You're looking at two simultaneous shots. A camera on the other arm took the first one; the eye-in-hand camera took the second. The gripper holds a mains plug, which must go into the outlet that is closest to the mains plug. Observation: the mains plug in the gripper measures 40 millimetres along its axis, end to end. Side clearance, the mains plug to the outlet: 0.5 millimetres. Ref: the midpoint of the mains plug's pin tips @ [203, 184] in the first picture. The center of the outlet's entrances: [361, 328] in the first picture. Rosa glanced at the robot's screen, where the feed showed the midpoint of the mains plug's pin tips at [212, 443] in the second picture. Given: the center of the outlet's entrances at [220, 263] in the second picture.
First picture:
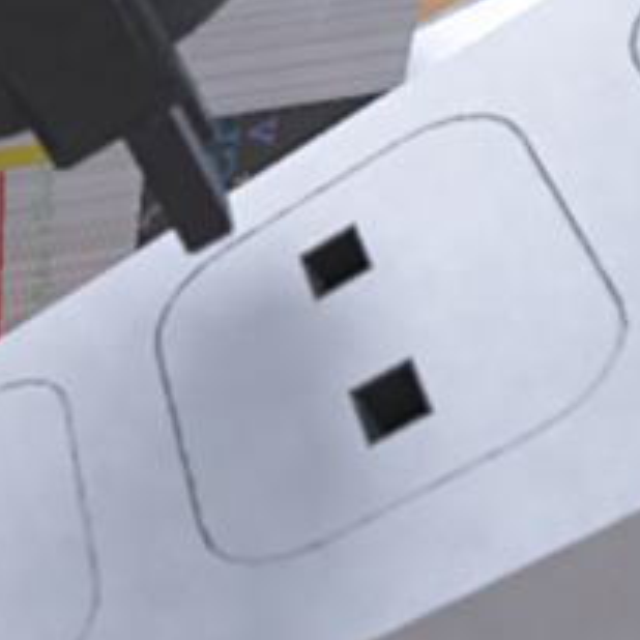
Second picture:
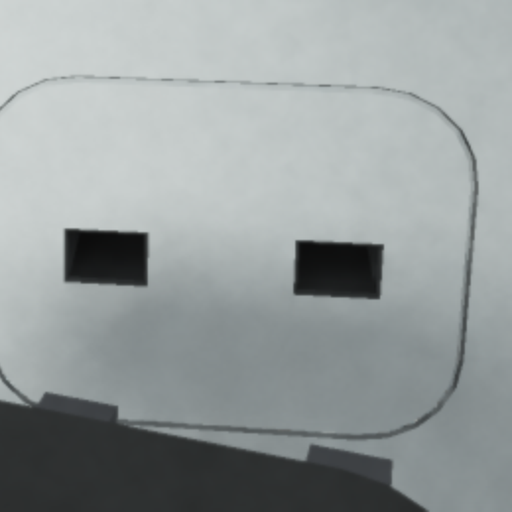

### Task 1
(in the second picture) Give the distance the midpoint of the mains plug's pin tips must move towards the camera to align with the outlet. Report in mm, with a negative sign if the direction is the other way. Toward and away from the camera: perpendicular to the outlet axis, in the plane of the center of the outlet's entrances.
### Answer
4.3
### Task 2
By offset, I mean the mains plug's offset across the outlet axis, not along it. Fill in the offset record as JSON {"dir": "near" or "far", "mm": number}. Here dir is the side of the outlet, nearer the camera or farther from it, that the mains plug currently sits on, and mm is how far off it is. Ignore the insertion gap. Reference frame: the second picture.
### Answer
{"dir": "far", "mm": 4.3}
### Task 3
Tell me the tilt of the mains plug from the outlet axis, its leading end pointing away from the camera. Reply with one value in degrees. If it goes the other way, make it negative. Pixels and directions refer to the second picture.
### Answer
3.3
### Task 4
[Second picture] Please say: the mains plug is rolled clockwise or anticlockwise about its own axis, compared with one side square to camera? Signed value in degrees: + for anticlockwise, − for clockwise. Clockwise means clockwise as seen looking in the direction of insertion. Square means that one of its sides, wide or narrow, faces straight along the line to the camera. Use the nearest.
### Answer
17.2
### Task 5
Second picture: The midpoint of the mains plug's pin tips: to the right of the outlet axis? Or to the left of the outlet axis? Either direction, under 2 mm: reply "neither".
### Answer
neither
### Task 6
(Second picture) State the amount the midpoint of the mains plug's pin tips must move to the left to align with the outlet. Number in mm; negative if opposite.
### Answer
-0.2
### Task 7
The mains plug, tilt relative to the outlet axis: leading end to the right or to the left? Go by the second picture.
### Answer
Right
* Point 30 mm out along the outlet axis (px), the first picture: [193, 68]
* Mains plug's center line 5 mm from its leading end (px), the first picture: [175, 132]
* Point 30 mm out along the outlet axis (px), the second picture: [213, 478]
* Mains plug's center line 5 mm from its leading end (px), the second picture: [197, 480]
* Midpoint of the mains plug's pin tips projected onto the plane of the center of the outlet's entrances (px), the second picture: [217, 302]
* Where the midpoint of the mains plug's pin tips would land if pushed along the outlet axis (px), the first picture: [316, 352]
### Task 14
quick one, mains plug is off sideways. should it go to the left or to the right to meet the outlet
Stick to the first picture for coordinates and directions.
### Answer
to the right
